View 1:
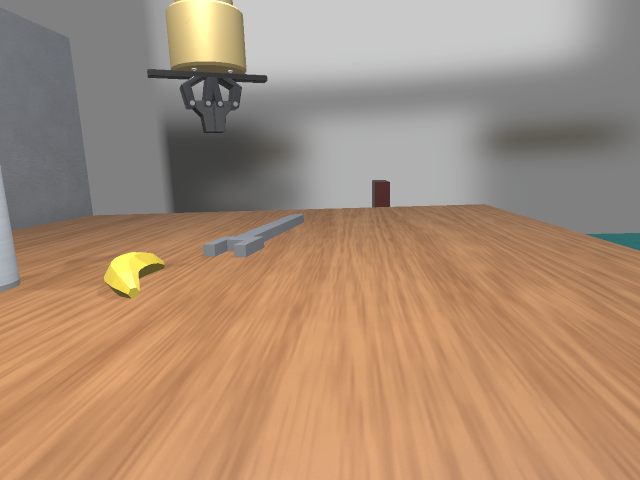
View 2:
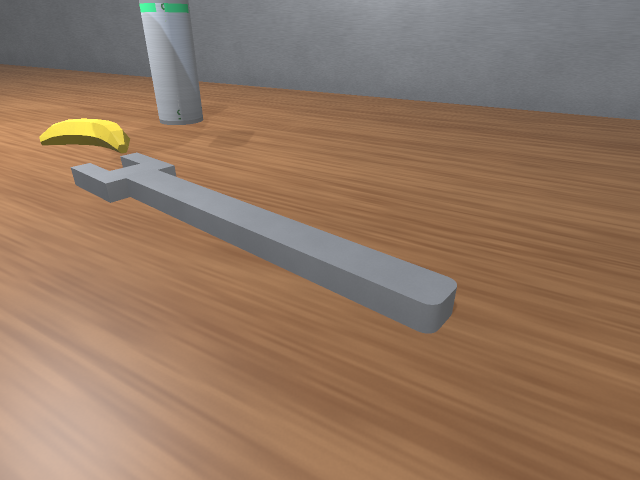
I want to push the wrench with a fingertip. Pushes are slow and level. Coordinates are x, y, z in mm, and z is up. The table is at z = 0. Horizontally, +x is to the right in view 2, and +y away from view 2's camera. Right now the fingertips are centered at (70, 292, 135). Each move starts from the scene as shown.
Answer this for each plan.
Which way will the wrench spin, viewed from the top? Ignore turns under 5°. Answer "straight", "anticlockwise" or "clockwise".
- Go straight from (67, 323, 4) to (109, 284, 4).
straight
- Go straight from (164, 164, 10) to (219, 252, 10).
clockwise
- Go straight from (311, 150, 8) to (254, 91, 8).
clockwise
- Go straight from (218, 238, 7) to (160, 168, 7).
anticlockwise
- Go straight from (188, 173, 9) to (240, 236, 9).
anticlockwise
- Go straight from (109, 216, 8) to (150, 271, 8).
clockwise
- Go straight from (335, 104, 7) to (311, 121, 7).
straight
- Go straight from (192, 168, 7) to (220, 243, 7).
anticlockwise
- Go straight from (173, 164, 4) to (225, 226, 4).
anticlockwise
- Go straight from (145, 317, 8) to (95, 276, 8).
anticlockwise
